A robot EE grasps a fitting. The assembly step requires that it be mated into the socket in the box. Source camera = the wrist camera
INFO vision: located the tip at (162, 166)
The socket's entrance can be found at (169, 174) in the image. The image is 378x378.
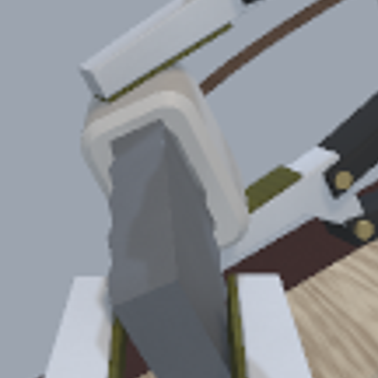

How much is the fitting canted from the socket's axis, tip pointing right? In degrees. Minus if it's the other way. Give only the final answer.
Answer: -3
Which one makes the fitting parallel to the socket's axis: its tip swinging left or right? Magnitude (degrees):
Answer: 3° right
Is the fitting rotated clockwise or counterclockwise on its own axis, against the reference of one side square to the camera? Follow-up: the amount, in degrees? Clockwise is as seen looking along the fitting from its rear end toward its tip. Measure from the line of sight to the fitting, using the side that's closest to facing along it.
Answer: 21° counterclockwise
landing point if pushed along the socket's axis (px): (162, 160)
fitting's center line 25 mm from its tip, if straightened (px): (160, 222)
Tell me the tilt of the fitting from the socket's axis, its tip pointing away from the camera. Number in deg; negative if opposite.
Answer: -2
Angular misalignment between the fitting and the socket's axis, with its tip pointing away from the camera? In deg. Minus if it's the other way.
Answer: -2
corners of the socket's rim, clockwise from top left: (126, 146), (172, 125), (211, 201), (166, 220)
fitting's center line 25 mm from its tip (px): (167, 227)
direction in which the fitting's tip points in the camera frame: [-0.06, -0.49, 0.87]
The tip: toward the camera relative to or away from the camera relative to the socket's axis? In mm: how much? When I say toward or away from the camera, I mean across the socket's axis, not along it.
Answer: 3.1 mm toward
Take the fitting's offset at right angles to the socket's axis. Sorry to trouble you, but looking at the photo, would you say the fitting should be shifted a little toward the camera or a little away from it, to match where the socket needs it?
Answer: away
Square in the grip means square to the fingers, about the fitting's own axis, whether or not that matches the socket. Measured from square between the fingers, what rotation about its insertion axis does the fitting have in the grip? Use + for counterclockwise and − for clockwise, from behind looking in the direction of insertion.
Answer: 24°
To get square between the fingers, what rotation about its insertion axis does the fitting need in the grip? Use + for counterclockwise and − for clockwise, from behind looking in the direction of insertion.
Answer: -24°
